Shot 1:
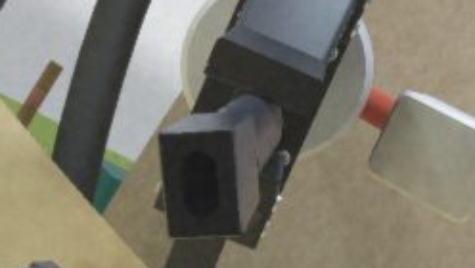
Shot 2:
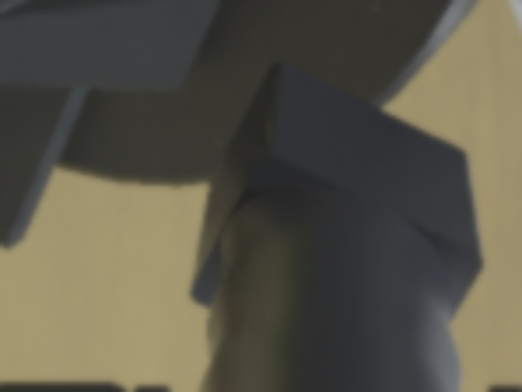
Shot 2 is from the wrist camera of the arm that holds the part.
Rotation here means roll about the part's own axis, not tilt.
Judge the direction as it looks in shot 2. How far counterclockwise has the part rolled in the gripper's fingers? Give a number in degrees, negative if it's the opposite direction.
-27
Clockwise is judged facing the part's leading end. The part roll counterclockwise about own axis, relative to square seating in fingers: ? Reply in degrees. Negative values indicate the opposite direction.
27
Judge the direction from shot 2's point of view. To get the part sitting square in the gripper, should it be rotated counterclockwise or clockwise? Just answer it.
counterclockwise
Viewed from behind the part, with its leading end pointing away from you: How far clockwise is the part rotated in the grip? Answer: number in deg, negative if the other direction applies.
27
